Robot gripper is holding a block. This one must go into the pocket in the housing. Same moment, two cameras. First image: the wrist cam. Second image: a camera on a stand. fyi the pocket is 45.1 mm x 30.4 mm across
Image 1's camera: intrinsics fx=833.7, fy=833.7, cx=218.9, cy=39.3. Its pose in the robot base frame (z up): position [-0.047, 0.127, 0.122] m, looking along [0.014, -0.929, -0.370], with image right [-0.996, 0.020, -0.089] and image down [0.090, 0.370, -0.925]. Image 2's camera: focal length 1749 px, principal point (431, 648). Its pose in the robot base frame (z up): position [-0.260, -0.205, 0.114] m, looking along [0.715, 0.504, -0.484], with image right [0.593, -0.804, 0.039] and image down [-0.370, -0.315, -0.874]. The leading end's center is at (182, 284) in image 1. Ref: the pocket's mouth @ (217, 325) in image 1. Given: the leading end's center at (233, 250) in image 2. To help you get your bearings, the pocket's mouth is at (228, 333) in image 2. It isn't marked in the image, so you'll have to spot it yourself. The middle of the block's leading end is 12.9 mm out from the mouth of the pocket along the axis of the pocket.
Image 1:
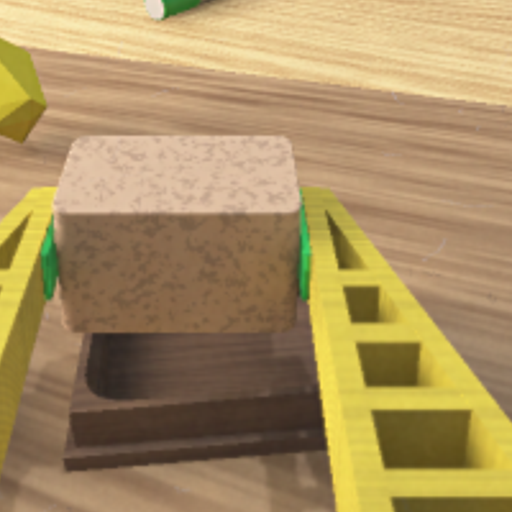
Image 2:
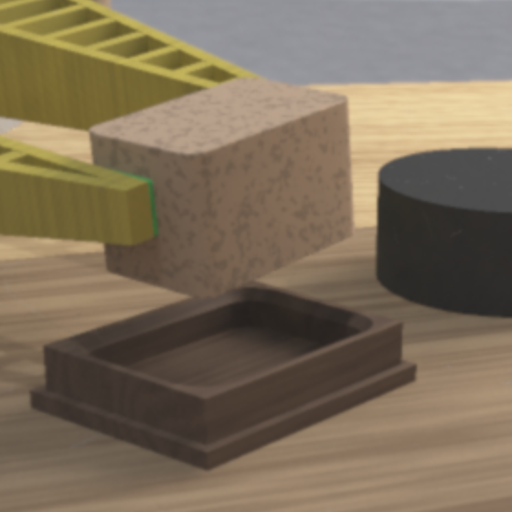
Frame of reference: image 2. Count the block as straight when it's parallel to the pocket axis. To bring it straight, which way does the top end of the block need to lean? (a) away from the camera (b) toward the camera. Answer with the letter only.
a

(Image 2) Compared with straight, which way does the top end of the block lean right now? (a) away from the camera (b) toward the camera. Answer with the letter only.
b

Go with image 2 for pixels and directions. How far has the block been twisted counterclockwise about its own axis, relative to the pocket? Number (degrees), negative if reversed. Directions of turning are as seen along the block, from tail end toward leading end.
-1.2

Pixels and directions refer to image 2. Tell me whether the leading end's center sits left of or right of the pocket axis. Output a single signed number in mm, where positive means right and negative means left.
1.1

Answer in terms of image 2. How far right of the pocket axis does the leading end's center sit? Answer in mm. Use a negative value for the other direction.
1.1

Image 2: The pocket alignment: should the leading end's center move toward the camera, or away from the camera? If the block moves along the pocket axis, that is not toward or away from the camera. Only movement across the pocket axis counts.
toward

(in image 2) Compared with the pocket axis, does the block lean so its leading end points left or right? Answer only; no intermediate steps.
right

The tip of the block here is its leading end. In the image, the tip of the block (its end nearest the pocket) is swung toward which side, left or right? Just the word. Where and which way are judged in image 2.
right
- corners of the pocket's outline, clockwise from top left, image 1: (109, 284), (323, 266), (346, 373), (92, 394)
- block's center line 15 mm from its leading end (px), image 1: (180, 215)
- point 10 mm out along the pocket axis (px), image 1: (213, 282)
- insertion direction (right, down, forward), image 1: [0.09, 0.92, 0.37]
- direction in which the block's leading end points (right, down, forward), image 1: [0.00, 0.92, 0.38]
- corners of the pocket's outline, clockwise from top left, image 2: (73, 345), (248, 286), (374, 322), (204, 387)
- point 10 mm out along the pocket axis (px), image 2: (227, 278)
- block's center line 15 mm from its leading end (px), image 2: (225, 166)
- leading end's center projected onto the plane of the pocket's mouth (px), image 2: (234, 321)
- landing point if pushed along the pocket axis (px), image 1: (189, 340)
